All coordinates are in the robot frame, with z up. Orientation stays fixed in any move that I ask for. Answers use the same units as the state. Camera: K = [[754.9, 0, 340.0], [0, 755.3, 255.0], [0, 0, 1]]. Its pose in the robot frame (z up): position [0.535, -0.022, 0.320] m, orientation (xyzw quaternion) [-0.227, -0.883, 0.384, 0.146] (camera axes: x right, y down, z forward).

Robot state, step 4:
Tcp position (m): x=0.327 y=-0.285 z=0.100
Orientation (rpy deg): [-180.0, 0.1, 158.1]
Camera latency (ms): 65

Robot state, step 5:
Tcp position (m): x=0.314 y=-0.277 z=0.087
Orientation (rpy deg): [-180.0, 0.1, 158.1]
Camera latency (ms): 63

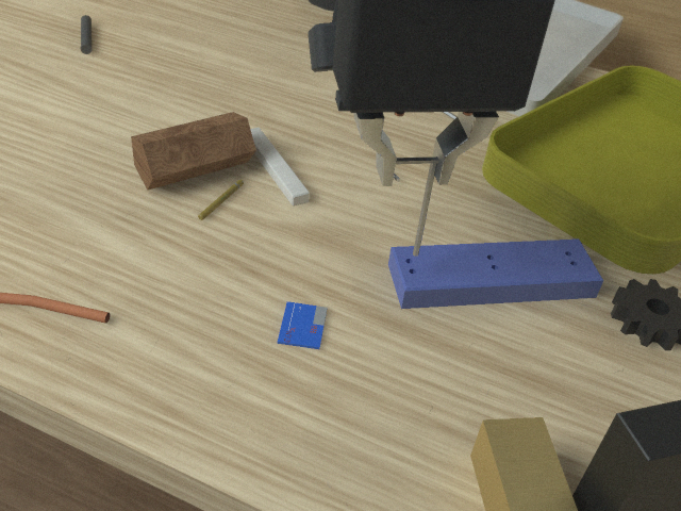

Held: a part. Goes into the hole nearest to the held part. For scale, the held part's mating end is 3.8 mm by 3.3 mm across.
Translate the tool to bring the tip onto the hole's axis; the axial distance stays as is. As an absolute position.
x=0.314 y=-0.277 z=0.087

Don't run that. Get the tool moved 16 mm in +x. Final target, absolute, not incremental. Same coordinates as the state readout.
x=0.330 y=-0.277 z=0.087
